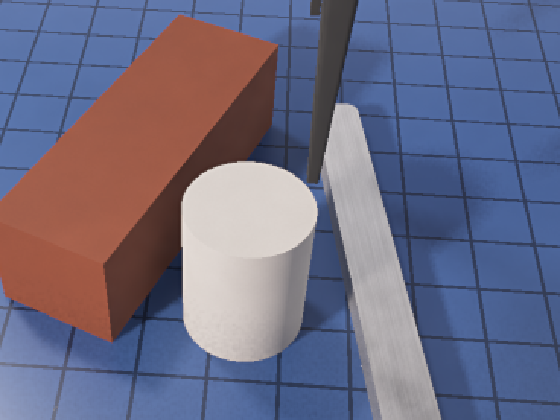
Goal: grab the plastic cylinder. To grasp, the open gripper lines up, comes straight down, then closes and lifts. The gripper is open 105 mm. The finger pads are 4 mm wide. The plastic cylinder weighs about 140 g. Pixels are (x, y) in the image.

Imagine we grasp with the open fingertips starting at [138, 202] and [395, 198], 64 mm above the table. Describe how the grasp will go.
It's held firmly, and lifts cleanly.
